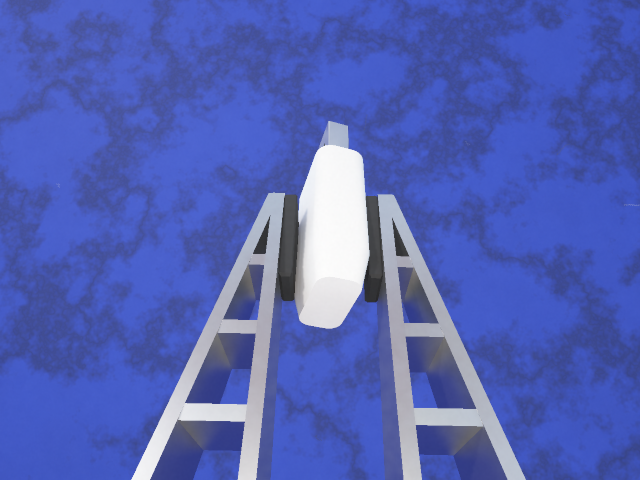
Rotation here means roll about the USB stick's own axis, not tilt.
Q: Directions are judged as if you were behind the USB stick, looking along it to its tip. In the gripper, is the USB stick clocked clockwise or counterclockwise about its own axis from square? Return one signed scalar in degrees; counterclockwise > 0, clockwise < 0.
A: -16.3
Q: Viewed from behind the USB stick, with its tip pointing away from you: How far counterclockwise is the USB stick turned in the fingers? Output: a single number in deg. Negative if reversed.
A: -16.3
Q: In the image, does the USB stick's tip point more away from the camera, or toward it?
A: away
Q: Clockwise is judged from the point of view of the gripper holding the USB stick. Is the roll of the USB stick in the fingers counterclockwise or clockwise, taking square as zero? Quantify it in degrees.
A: clockwise, 16.3 deg
